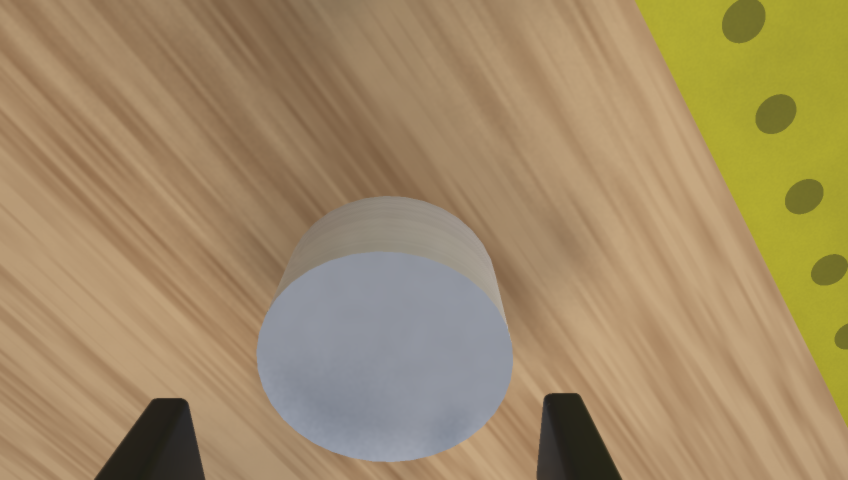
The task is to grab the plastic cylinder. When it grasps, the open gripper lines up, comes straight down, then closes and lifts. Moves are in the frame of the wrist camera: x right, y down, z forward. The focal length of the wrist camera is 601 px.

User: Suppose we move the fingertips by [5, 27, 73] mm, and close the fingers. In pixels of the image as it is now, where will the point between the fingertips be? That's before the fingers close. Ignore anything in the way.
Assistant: [407, 449]

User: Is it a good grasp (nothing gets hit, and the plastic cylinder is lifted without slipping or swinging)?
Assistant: No.

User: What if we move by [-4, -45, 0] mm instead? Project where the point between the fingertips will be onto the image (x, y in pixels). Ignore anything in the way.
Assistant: [344, 189]

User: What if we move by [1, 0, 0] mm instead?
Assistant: [373, 441]

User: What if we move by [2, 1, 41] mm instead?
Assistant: [390, 390]

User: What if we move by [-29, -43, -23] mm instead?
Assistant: [147, 187]
